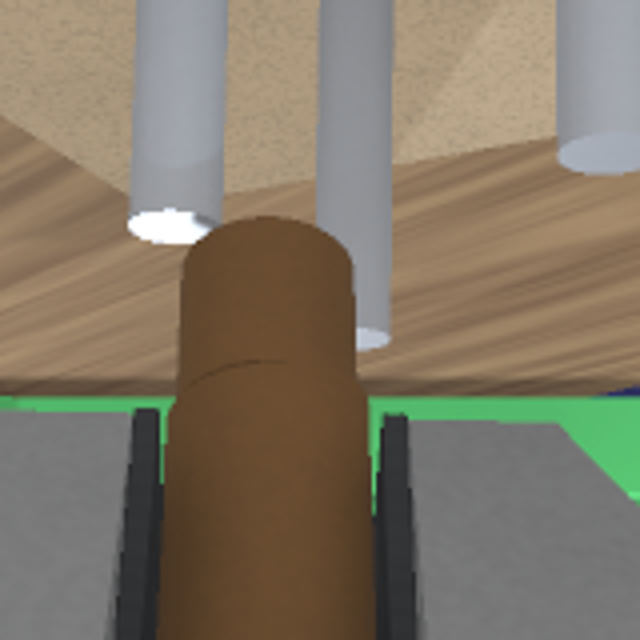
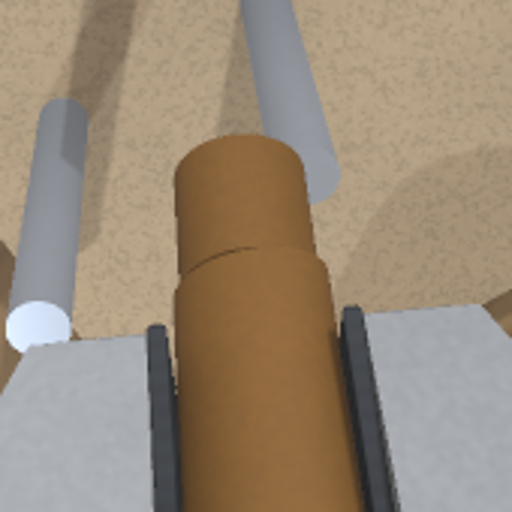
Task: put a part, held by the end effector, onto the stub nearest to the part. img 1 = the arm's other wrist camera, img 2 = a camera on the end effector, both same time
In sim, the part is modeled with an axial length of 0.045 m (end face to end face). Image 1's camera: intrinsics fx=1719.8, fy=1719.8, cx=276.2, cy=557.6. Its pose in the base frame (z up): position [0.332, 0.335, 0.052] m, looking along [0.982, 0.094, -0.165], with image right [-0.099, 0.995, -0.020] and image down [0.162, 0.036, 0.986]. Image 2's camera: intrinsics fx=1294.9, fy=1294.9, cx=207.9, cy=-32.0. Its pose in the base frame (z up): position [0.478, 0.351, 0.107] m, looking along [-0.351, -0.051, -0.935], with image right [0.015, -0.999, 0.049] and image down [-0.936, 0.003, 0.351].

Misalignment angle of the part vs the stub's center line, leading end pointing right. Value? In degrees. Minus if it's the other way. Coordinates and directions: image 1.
0
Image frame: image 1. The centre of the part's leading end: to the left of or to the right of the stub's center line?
right
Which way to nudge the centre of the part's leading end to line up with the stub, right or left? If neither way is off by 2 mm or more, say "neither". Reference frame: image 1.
left
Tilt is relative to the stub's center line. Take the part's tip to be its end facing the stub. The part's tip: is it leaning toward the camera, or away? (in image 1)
away
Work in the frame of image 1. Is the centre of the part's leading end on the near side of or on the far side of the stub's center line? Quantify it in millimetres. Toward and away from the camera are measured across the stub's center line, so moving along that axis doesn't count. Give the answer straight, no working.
far side, 1.7 mm
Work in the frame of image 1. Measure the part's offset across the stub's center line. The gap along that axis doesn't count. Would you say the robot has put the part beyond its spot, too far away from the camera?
Yes
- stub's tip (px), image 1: (175, 227)
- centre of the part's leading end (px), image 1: (268, 272)
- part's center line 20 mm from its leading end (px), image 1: (265, 564)
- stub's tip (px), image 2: (306, 175)
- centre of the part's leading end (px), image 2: (238, 173)
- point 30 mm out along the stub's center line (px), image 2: (368, 437)
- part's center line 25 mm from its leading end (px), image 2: (270, 487)
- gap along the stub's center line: 1.9 mm
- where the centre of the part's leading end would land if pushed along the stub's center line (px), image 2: (237, 161)
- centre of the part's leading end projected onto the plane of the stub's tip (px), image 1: (268, 241)
